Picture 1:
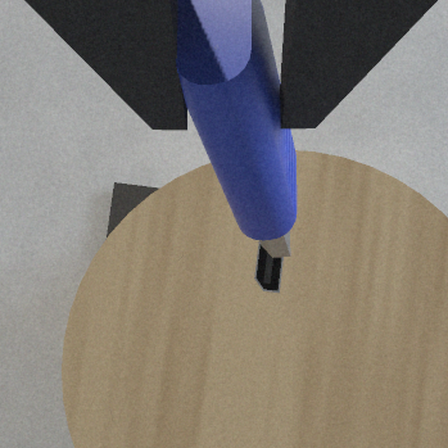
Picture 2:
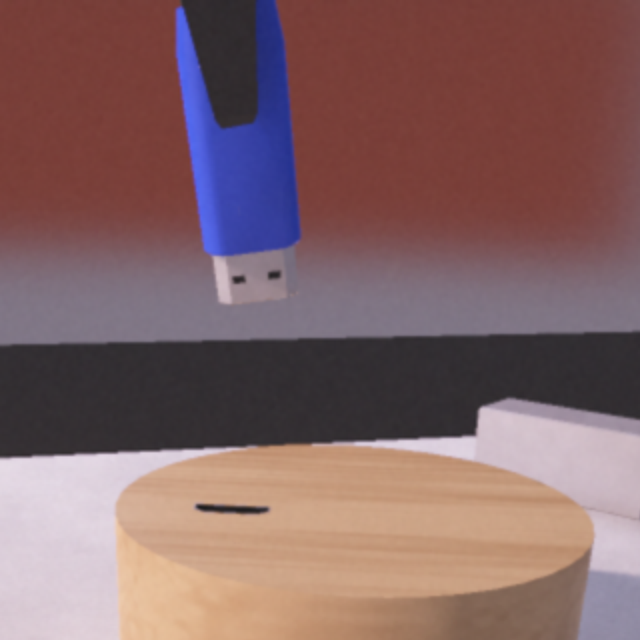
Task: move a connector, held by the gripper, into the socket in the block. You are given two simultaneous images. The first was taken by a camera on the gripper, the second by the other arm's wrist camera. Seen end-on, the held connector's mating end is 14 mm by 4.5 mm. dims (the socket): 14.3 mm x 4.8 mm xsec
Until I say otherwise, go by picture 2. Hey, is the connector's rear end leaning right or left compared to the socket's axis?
left

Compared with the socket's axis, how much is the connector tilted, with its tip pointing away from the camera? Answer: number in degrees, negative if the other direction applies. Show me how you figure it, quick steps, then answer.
If it were straight, the connector would be seen about 83° from end-on
It's seen about 71° from end-on
Its rear end leans 83 - 71 = 12° closer to the camera, so its tip points farther from the camera
Answer: 12

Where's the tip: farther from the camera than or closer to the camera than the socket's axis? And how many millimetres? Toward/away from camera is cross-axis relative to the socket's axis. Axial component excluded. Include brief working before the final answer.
Picture 2: tip at [258, 297], socket at [231, 509]
Picture 1: tip at [275, 216], socket at [270, 255]
Let g be the gap along the axis, d the offset away from picture 2's camera, and s the offset to the right in picture 2
s ≈ 4.4 mm
In picture 2 it looks 37.3 mm out along the axis: 0.95 g + 0.31 d = 37.3
In picture 1 it looks -0.8 mm across the axis (right is positive): 0.97 d + 0.23 s = -0.8
Solving: g = 39.9 mm, d = -1.9 mm
Answer: closer, 1.9 mm

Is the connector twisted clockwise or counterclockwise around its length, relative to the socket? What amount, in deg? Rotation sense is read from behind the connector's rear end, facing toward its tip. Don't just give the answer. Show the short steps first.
Across its tip, its midline runs from [219, 302] to [298, 292]
Matched to the socket, that would run from [219, 300] to [298, 293]
So it's rolled about 7° counterclockwise
Answer: counterclockwise, 7°

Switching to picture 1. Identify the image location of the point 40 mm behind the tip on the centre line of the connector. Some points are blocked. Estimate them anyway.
[223, 51]

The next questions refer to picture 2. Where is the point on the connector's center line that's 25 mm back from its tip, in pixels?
[241, 145]

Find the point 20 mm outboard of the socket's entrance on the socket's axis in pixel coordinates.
[232, 406]

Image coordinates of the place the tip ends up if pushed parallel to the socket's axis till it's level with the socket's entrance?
[254, 512]

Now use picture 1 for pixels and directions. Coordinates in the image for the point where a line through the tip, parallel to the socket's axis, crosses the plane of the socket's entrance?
[261, 276]
